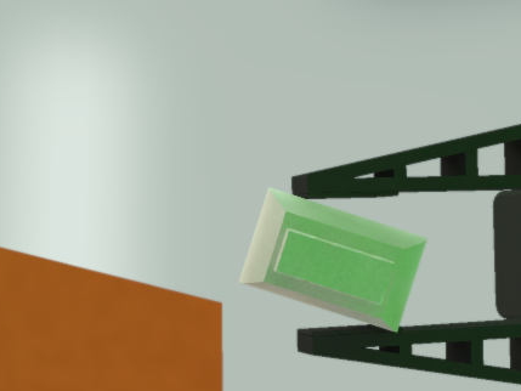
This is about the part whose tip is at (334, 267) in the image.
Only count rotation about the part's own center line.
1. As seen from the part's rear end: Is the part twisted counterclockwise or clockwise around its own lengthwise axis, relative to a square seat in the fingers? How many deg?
counterclockwise, 20°
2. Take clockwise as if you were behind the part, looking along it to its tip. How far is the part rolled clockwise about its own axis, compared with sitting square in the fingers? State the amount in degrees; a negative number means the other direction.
-20
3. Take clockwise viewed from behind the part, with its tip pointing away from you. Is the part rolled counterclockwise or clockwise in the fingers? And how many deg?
counterclockwise, 20°
